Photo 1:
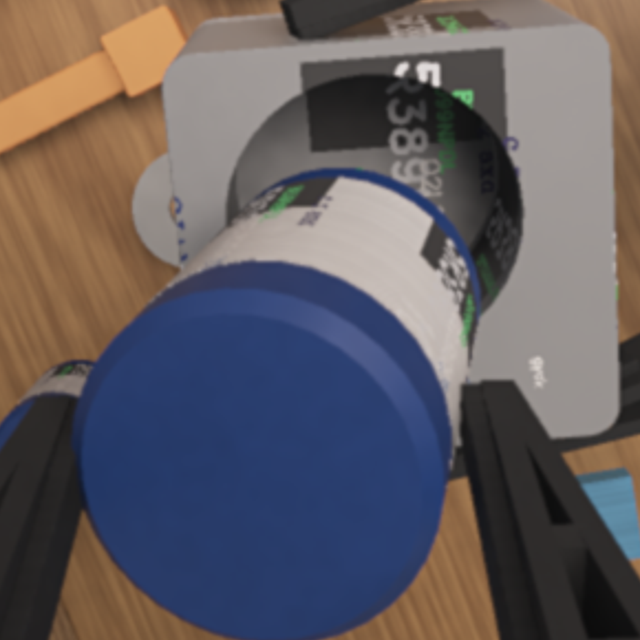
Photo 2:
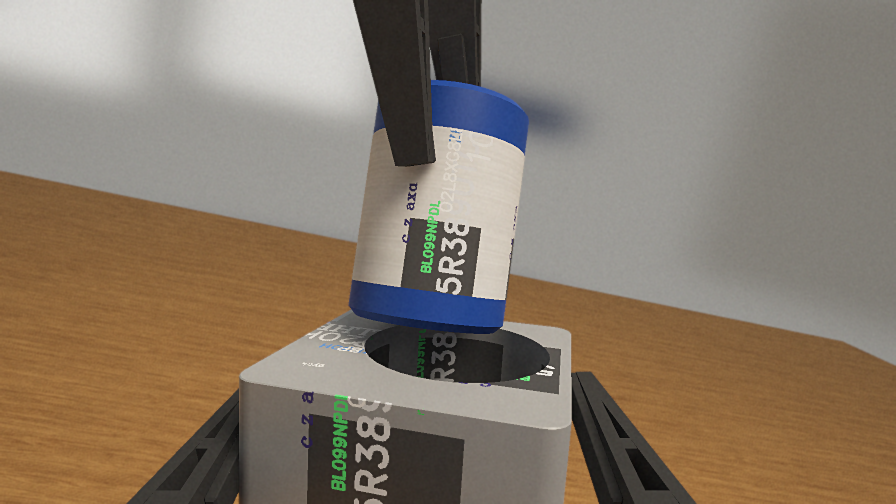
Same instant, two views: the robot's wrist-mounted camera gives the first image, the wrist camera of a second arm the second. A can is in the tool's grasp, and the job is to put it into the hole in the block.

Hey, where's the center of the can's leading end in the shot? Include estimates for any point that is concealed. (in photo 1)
(347, 294)
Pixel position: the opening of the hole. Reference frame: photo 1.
(374, 221)
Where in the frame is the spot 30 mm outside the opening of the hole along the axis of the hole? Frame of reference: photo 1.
(386, 290)
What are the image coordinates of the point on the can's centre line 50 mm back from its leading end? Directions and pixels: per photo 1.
(266, 445)
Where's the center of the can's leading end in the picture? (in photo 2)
(424, 322)
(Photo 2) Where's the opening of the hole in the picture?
(457, 347)
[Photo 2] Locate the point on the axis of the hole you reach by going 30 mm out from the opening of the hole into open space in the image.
(464, 228)
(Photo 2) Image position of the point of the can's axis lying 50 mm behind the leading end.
(450, 137)
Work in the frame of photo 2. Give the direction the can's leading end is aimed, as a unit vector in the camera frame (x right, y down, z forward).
[-0.13, 0.99, -0.06]
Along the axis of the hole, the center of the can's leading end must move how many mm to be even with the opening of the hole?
4.0 mm
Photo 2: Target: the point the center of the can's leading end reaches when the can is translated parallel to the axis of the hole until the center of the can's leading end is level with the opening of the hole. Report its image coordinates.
(424, 336)
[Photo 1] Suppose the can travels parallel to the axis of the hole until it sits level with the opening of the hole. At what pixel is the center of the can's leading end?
(346, 284)
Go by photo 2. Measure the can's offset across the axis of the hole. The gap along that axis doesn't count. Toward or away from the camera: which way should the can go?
Toward the camera
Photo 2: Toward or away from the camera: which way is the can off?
Away from the camera
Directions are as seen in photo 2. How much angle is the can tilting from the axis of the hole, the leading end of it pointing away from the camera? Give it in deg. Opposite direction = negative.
-11
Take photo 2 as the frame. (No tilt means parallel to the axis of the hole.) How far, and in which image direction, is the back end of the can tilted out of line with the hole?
4° to the right
